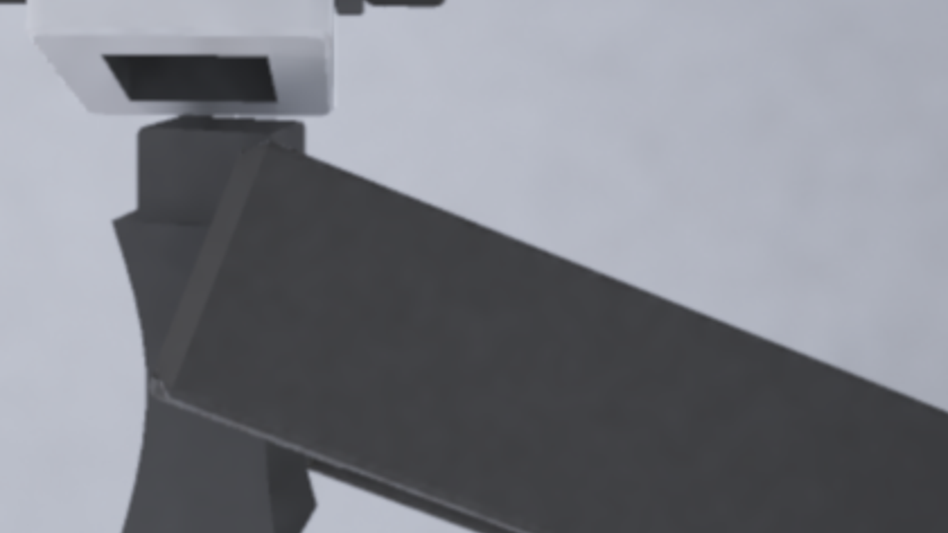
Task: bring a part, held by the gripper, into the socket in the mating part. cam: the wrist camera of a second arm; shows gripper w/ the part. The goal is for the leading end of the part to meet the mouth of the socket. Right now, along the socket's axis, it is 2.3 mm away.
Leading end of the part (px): [224, 123]
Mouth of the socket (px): [194, 79]
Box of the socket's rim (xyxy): [99, 53, 278, 102]
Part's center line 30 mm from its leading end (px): [221, 496]
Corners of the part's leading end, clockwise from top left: [140, 126], [184, 114], [302, 120], [270, 134]
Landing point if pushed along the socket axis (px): [225, 93]

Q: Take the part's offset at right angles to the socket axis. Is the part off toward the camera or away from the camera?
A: away from the camera

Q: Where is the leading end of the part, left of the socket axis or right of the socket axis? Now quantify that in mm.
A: Right, 2.3 mm

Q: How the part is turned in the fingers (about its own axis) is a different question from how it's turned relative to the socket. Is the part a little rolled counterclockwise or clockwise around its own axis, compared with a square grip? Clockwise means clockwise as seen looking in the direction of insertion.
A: Counterclockwise

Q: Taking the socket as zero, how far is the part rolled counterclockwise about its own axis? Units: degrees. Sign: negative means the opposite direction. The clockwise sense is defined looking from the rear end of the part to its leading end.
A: 11

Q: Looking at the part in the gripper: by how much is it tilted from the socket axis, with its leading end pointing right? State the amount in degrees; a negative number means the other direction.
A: -1

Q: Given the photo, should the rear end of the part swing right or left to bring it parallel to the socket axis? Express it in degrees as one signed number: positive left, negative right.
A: 1

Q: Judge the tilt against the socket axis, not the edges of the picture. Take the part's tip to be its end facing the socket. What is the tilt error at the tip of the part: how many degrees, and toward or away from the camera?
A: 22° toward the camera

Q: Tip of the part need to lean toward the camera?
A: No
